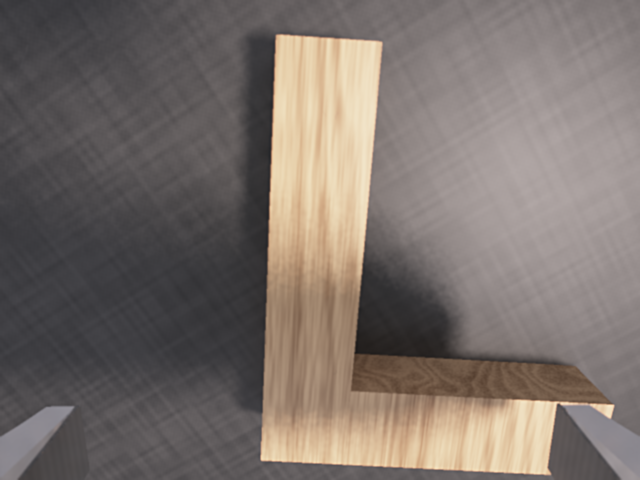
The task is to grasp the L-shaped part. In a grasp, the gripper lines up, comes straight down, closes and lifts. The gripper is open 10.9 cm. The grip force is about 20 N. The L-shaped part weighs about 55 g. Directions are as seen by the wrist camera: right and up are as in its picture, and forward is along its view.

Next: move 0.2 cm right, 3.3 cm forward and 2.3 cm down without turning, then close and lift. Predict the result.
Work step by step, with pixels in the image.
Open fingertips: (142, 469) and (505, 467)
Their height above the table: 1.5 cm
Way in: a finger hits the L-shaped part at (515, 472).
Answer: A finger hits the L-shaped part on the way in.

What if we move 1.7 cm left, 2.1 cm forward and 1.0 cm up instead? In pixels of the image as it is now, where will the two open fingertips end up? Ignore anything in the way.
(58, 372) and (453, 371)

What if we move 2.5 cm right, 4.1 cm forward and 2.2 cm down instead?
(226, 454) and (569, 452)

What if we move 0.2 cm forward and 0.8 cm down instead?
(89, 467) and (547, 464)

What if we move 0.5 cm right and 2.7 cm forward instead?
(147, 400) and (524, 398)
